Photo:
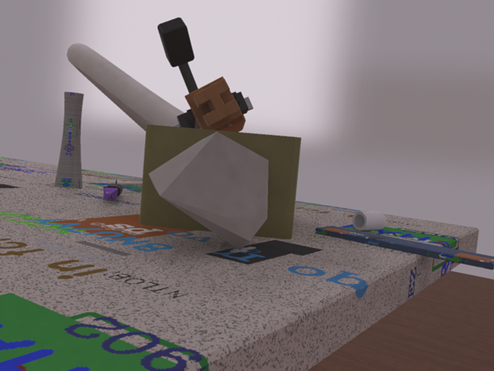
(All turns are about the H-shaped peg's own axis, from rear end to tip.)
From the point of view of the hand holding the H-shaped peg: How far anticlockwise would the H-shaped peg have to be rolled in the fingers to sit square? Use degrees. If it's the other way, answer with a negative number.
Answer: 6
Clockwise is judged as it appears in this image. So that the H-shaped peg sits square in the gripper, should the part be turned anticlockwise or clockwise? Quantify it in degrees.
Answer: 6° clockwise
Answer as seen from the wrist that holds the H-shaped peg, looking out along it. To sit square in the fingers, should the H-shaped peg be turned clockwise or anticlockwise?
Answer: Anticlockwise
